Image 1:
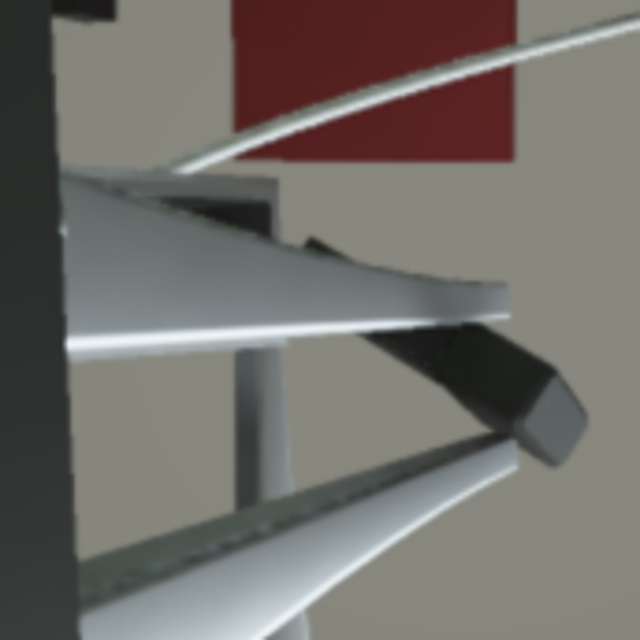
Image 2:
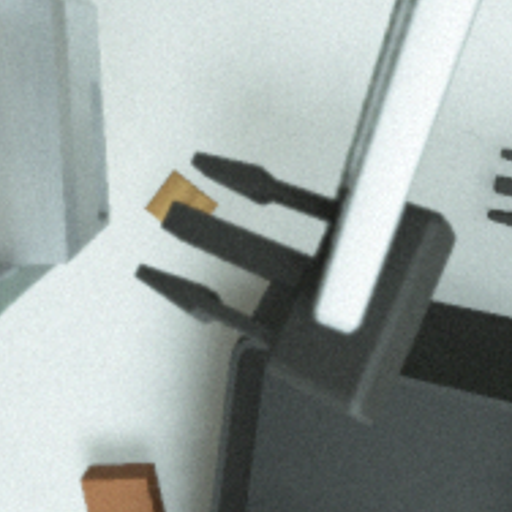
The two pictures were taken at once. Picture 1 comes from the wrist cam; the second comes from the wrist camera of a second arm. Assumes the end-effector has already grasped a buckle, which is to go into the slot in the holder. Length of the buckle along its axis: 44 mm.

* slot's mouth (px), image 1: [200, 221]
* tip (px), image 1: [326, 282]
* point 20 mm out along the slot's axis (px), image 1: [280, 209]
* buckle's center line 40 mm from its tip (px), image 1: [536, 410]
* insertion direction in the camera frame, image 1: [-0.74, 0.04, 0.67]
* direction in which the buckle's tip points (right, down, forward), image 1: [-0.80, -0.47, 0.38]
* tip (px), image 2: [174, 219]
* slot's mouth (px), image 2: [99, 148]
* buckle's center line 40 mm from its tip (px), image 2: [385, 310]
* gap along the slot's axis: 0.016 m
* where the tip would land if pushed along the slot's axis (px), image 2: [89, 220]
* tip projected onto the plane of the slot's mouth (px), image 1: [264, 287]
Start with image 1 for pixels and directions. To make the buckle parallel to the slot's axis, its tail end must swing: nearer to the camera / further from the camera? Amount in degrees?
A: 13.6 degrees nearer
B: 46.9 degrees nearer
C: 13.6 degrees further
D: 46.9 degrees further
A
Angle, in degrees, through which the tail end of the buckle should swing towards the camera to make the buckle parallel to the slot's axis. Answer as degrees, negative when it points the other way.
+13.6
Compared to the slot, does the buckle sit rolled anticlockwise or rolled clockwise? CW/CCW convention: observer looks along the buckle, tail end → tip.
clockwise
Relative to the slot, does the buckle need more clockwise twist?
No.
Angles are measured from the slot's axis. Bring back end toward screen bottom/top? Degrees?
Toward screen top, 31.9°
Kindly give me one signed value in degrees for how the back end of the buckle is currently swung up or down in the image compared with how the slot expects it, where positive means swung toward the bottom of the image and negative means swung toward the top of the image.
+31.9°
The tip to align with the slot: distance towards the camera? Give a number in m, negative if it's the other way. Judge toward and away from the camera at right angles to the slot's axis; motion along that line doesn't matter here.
+0.011
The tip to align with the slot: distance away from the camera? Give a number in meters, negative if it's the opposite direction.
-0.011
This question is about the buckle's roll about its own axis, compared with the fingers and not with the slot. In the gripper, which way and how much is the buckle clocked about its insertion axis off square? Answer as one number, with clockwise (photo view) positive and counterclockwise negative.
22.3°
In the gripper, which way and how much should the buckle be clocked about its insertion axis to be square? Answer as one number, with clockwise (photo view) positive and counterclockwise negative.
-22.3°
